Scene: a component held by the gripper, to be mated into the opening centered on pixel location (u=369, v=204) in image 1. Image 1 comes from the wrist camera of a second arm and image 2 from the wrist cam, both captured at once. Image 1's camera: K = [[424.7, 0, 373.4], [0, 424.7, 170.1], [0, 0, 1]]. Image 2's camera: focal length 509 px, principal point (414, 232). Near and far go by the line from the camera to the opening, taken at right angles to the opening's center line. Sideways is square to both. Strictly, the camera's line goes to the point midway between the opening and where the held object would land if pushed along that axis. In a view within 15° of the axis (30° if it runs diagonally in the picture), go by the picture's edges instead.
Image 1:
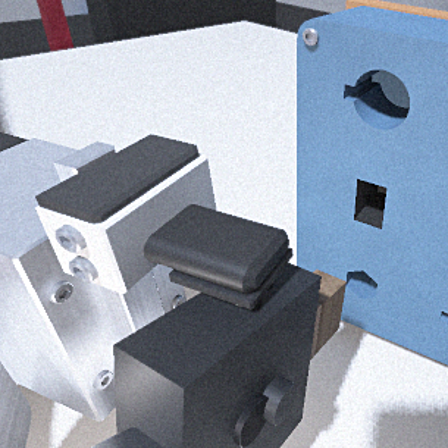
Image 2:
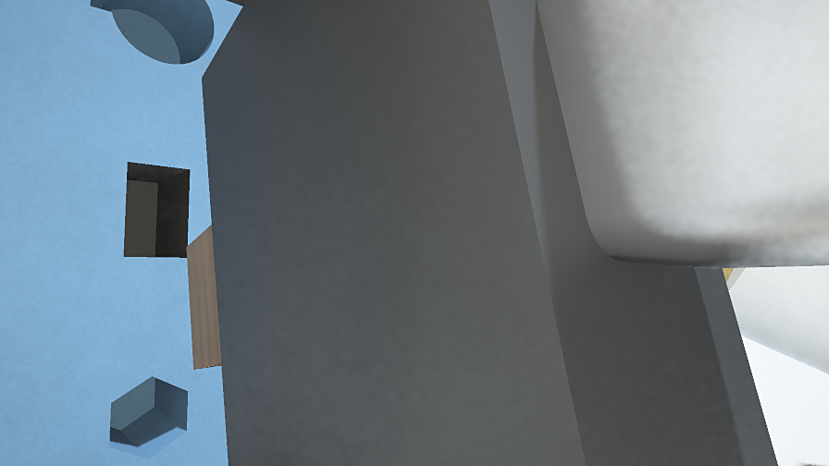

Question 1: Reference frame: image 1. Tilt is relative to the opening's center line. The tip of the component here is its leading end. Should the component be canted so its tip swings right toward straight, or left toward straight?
Left
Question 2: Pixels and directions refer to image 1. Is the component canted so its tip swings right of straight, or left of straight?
Right
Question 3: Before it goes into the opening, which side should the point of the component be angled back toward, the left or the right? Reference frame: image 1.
It should be angled back toward the left.
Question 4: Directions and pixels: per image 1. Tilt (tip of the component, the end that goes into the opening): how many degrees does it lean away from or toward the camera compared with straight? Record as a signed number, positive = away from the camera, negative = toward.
9.6°
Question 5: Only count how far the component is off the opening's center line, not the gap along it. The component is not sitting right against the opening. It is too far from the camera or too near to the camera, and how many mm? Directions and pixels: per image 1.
Too far from the camera, by 14.3 mm.
